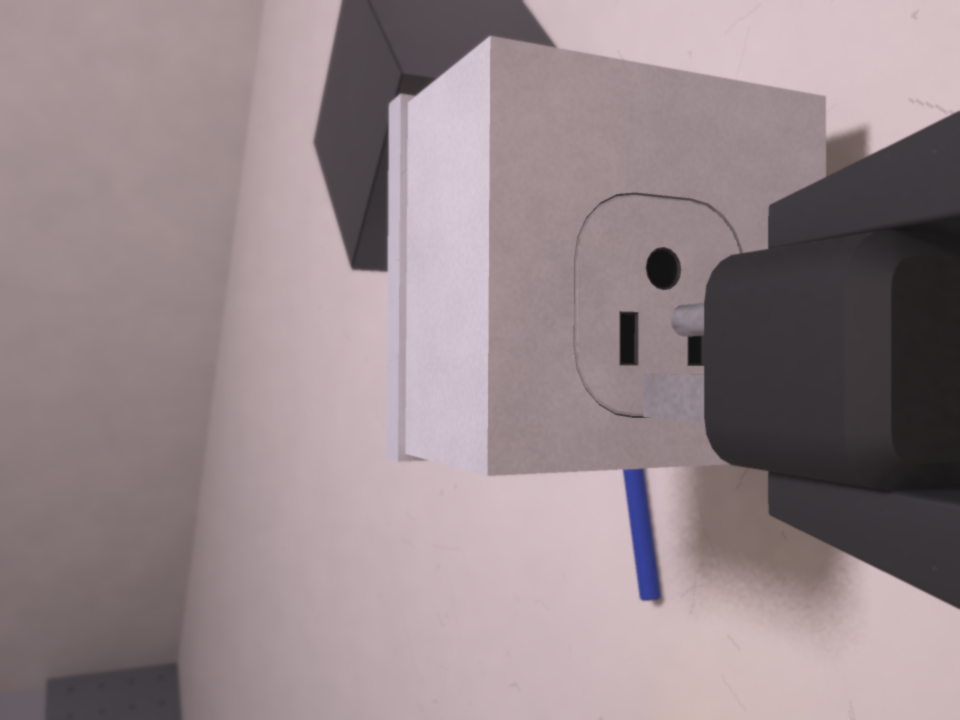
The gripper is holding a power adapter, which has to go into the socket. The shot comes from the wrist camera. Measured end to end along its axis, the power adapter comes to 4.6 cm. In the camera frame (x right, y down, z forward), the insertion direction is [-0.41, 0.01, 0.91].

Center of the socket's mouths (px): [663, 306]
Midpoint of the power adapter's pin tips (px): [681, 360]
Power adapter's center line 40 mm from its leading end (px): [914, 360]
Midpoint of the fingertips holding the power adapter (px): [796, 359]
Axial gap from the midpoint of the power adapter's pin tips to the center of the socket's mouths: 5.7 mm
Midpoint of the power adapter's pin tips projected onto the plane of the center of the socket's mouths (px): [658, 360]

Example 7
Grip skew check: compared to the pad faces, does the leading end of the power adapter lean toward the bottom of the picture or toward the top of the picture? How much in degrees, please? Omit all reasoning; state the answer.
0.0°

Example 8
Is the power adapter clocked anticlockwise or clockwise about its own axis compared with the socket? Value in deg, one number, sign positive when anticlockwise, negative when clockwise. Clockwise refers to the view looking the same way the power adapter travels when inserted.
0.6

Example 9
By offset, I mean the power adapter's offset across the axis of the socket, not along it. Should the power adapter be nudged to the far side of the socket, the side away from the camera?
Yes
